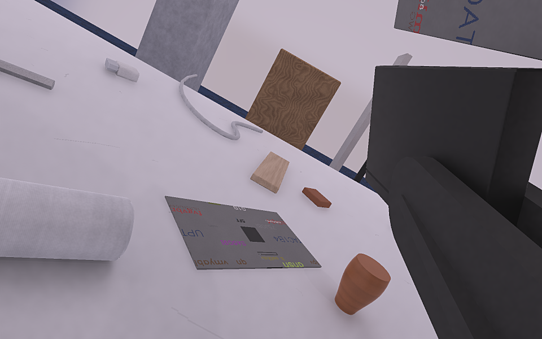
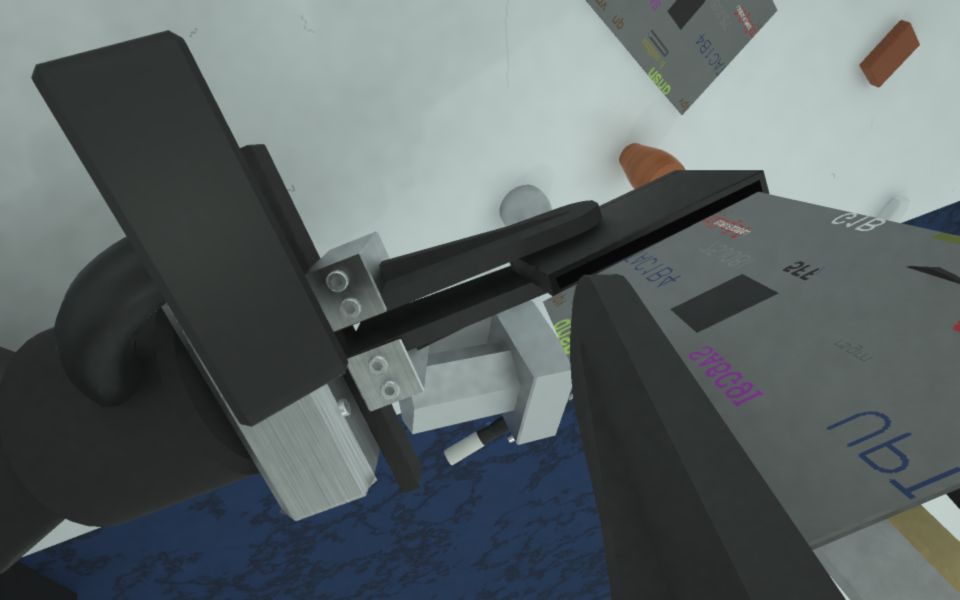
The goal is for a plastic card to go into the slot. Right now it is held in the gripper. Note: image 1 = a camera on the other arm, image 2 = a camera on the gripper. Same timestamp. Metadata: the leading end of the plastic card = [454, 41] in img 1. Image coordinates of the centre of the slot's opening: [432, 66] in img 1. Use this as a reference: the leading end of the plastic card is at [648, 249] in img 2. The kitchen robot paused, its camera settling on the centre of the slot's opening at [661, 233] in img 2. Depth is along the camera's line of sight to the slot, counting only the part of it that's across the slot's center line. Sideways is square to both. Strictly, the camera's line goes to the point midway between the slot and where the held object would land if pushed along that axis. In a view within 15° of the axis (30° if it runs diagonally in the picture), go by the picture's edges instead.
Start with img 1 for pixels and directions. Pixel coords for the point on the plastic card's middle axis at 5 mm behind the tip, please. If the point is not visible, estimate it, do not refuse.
[460, 14]

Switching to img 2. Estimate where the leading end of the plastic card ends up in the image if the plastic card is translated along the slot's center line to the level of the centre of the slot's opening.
[637, 246]

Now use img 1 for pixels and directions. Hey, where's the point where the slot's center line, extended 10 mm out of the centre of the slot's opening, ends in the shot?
[439, 20]

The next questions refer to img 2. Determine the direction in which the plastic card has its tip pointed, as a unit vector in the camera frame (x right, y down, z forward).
[-0.03, -0.30, 0.95]

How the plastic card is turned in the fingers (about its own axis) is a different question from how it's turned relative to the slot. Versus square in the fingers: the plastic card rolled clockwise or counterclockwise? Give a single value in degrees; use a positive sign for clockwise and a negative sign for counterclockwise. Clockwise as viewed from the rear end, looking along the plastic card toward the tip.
-27

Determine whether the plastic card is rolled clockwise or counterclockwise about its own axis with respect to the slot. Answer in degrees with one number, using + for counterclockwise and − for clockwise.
+5

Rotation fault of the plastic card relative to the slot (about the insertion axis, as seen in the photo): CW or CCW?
CCW

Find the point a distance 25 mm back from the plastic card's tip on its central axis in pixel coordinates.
[690, 278]

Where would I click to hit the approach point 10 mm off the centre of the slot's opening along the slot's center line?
[684, 238]

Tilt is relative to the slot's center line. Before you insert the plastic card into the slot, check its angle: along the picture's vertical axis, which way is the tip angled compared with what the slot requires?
Up

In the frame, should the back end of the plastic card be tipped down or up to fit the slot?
up

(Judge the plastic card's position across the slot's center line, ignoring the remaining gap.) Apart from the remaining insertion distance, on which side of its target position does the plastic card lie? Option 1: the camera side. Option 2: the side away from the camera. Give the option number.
1

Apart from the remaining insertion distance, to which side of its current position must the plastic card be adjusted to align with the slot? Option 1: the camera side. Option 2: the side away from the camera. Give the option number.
2

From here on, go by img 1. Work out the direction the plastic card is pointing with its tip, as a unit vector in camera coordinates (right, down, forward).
[0.01, 0.87, 0.50]

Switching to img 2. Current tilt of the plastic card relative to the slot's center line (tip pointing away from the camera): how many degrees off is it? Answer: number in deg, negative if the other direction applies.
+9

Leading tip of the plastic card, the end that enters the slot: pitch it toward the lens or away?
Toward the lens

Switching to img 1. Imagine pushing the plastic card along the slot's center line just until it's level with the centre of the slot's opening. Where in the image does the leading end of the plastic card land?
[449, 66]

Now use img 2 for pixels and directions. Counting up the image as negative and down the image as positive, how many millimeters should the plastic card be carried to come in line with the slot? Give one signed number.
-4.3 mm

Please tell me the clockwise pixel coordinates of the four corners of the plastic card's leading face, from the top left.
[547, 298], [752, 194], [753, 198], [549, 301]

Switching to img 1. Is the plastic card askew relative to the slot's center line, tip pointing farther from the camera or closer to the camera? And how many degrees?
10° farther
